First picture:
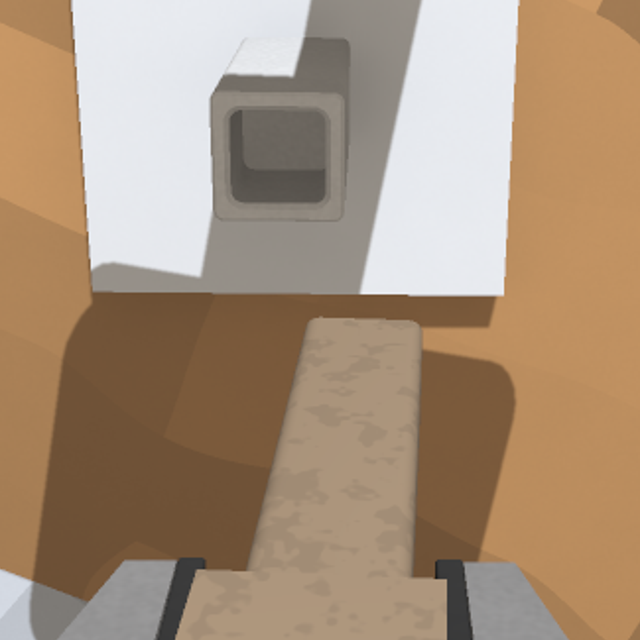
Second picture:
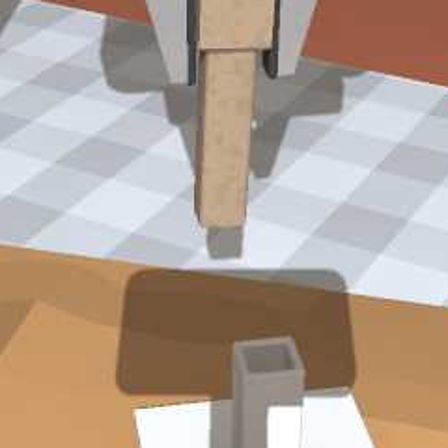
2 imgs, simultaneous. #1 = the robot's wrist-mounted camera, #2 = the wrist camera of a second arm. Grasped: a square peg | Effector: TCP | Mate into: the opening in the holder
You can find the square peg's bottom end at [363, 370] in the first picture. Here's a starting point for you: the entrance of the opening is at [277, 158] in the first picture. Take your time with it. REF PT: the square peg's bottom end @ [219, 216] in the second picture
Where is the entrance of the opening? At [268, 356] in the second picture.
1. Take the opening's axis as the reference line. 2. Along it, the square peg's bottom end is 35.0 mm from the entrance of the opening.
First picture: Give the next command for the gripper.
Tilt the square peg's back end 3° right and 3° towards the camera, pivoting on its tip. Move the square peg 12.1 mm left and 10.6 mm towards the camera. Then guide it straight in.
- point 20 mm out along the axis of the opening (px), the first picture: [264, 207]
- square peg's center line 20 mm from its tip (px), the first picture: [348, 478]
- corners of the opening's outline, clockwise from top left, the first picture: [228, 110], [325, 112], [325, 205], [230, 204]
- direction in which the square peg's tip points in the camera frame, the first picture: [0.05, -0.39, 0.92]
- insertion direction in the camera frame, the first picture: [-0.01, -0.35, 0.94]
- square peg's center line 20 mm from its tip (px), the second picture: [223, 139]
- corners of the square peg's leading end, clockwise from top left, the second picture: [192, 207], [237, 205], [246, 226], [200, 228]
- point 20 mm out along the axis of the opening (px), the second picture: [270, 291]
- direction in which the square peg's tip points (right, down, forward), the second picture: [-0.04, 0.80, 0.60]
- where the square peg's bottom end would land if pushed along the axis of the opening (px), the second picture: [219, 333]
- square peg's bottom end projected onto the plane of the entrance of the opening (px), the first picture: [365, 253]
